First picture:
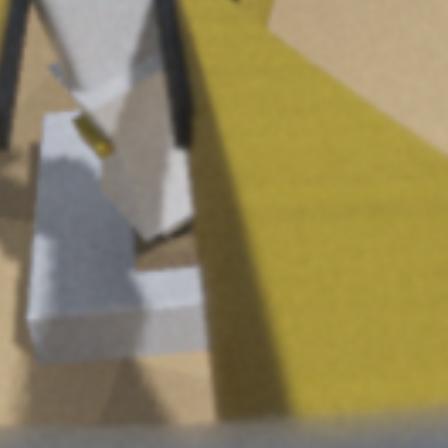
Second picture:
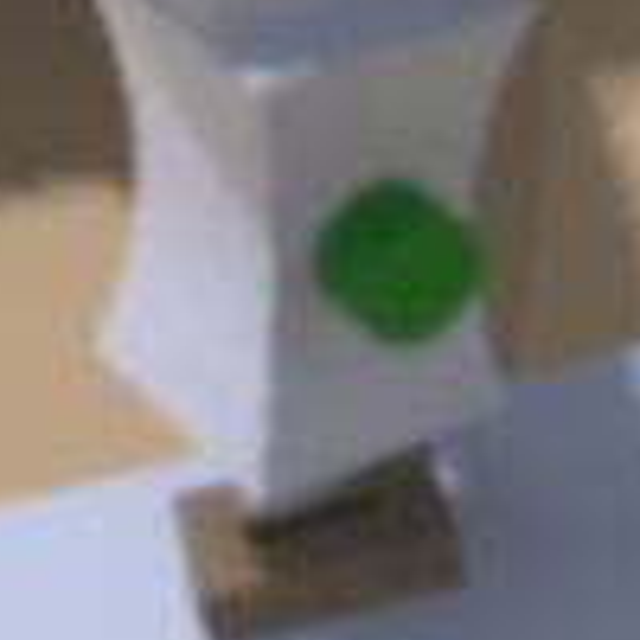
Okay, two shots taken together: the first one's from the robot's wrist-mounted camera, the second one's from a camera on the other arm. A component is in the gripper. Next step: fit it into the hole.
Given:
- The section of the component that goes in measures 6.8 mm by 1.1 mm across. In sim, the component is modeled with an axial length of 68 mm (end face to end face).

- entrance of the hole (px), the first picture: (180,231)
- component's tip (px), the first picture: (181,223)
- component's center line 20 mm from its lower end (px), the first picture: (140,119)
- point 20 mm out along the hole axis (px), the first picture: (171,119)
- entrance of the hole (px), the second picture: (311,513)
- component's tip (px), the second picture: (301,491)
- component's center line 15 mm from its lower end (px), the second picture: (303,248)
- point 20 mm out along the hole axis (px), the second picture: (225,209)
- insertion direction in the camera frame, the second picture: [0.08, 0.64, 0.76]
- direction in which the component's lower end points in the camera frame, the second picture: [-0.12, 0.71, 0.69]
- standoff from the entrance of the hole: 2 mm
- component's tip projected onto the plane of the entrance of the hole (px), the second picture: (307,513)
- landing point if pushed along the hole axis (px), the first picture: (181,231)

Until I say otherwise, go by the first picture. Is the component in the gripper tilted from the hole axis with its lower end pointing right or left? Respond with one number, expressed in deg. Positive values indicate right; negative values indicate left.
12

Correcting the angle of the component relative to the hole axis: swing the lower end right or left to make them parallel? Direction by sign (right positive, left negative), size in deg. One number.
-12

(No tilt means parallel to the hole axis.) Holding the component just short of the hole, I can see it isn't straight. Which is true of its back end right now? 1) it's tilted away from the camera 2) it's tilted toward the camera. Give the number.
2

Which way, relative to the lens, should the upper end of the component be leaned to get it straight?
Away from the lens

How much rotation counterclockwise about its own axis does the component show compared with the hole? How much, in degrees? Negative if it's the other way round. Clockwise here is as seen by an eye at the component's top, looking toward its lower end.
25

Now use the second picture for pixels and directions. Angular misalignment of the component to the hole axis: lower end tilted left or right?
left

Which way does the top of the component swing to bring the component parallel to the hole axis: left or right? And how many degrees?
left, 13°
